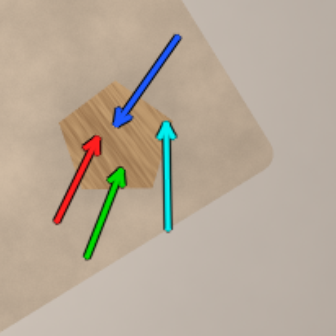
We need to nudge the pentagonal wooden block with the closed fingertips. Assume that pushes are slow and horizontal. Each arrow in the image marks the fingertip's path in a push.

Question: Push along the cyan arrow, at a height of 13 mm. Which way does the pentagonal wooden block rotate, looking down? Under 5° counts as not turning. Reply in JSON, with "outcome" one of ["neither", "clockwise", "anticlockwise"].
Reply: {"outcome": "anticlockwise"}
